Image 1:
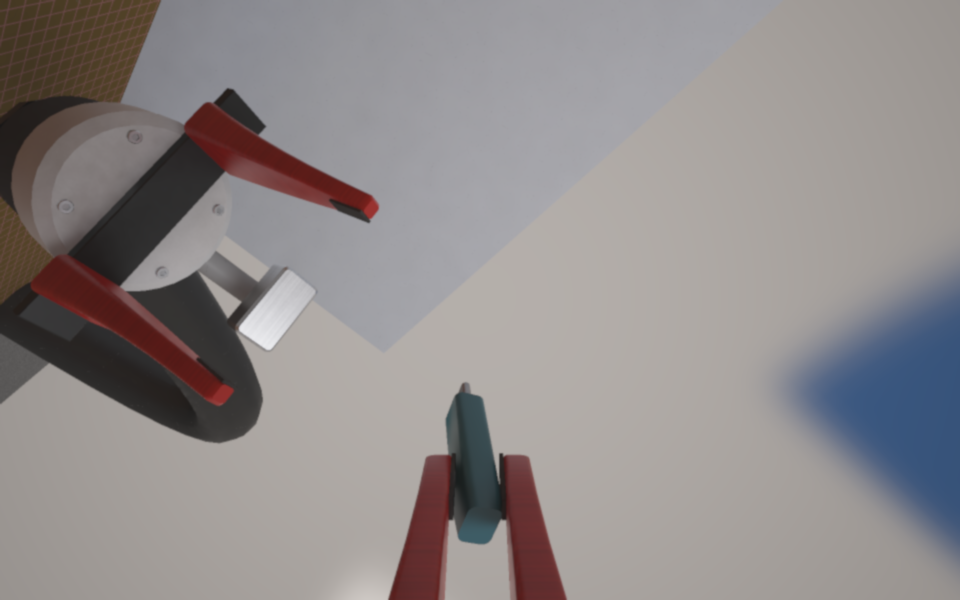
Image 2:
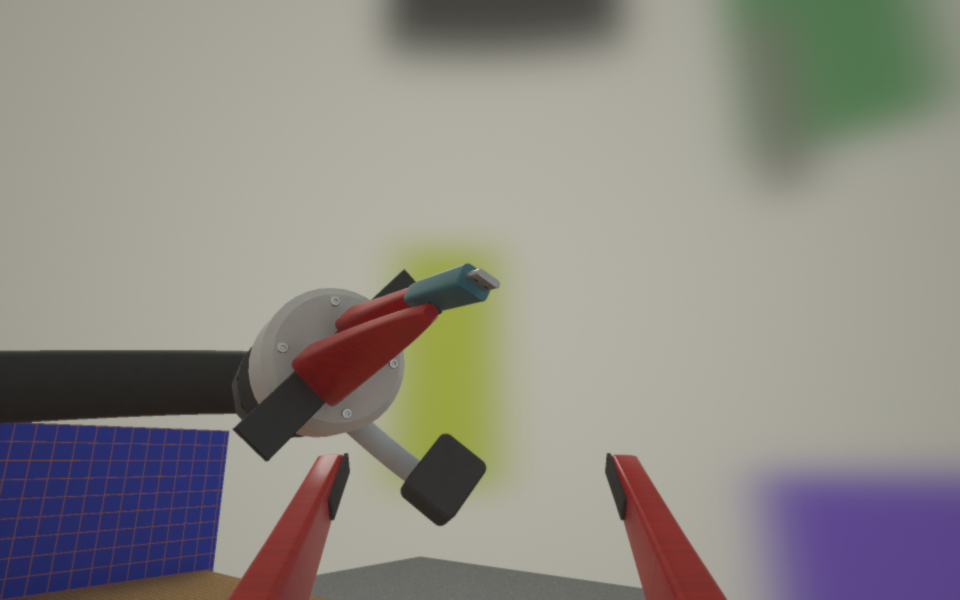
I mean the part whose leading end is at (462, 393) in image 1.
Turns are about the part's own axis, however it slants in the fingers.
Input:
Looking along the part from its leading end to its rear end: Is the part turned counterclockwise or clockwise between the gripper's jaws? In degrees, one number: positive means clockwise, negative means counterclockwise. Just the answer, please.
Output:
-19
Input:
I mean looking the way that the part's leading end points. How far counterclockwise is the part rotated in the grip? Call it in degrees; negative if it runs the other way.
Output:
-19
